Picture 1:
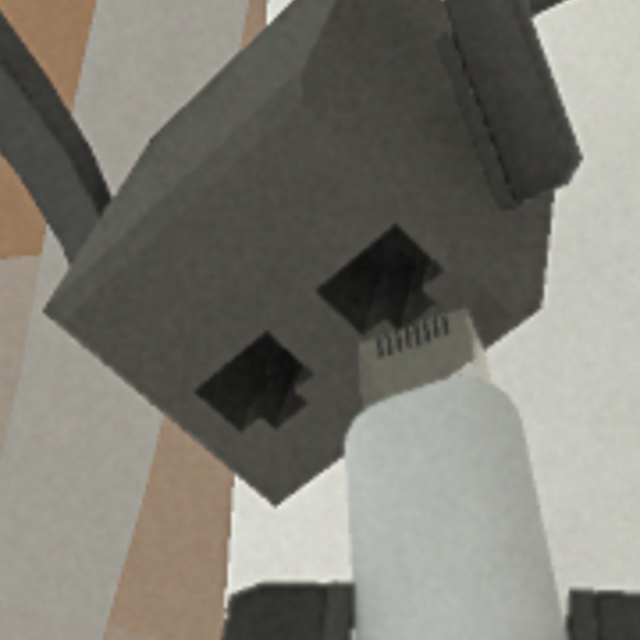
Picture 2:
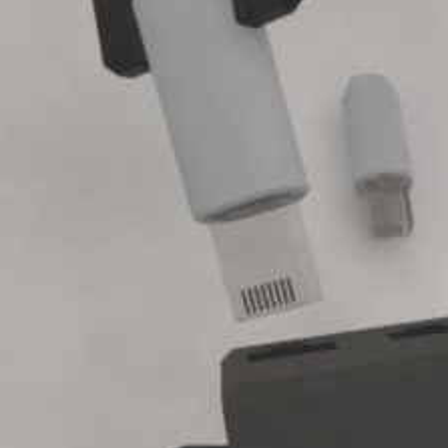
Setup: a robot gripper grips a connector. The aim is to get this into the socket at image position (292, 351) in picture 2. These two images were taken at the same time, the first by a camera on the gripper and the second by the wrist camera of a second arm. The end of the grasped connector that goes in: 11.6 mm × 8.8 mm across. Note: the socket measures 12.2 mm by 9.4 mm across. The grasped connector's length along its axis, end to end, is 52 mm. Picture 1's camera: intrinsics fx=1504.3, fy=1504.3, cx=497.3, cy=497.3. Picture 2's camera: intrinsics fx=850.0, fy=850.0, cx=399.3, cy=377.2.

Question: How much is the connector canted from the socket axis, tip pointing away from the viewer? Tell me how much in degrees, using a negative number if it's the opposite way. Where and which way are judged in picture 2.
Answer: -9
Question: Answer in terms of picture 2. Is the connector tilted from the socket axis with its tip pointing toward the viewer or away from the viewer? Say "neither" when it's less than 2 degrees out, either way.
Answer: toward
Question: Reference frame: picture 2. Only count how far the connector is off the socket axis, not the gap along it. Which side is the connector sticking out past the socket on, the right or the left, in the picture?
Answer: left
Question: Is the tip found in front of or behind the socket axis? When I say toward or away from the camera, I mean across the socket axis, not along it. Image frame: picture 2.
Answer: behind
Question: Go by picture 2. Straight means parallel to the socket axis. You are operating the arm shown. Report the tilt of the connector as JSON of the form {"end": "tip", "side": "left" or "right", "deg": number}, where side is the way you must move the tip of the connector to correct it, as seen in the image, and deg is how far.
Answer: {"end": "tip", "side": "left", "deg": 7}
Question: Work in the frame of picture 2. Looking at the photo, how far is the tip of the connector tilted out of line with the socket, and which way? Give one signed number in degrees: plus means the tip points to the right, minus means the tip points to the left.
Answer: 7°
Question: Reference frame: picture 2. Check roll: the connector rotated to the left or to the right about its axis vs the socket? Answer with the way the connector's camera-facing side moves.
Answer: left
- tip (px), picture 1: (422, 349)
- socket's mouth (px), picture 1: (379, 280)
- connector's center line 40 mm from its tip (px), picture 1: (458, 622)
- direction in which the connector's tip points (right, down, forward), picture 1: [-0.11, -0.63, 0.76]
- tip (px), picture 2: (280, 310)
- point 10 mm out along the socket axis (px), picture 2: (281, 278)
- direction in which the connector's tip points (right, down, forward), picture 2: [0.26, 0.96, 0.06]
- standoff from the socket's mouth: 5.0 mm
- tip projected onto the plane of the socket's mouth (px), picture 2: (285, 345)
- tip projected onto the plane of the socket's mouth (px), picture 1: (428, 324)
